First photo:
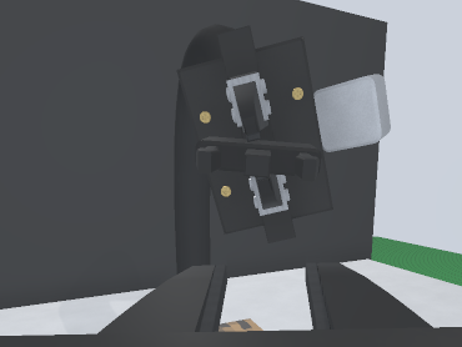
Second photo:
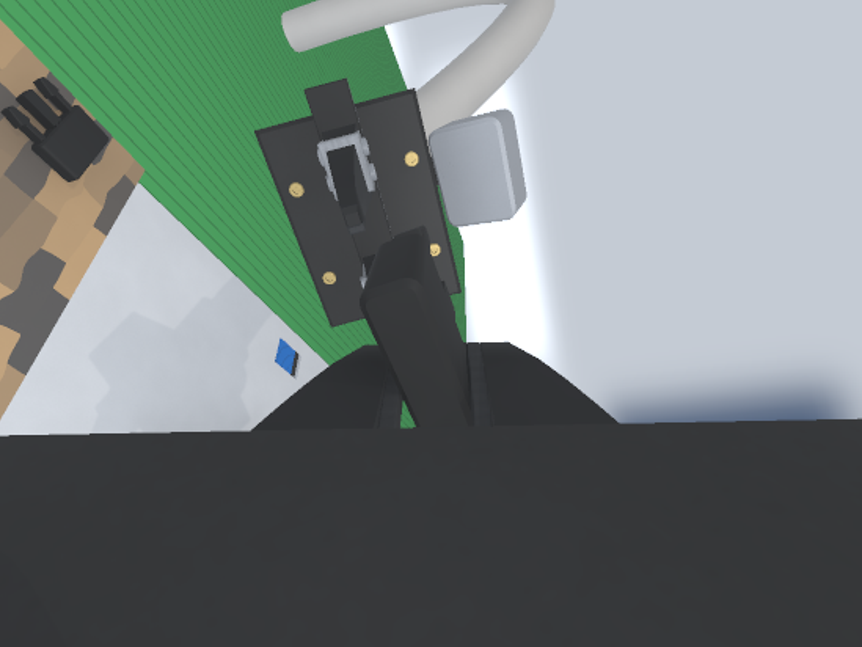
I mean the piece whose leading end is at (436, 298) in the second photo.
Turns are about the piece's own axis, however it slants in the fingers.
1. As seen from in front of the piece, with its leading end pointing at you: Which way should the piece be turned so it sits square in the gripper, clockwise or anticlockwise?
Anticlockwise

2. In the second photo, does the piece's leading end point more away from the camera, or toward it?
Away

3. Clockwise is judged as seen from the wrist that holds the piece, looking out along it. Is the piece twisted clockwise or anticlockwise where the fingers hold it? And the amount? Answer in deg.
Anticlockwise, 17 deg

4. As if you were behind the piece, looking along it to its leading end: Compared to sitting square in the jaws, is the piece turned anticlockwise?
Yes
